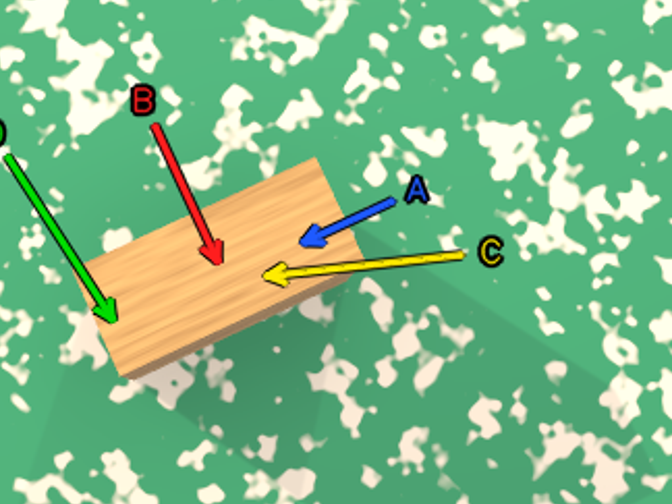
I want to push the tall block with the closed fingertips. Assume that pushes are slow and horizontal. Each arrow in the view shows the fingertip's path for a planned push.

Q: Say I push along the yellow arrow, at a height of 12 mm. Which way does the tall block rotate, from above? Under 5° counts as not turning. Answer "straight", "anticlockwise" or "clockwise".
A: straight
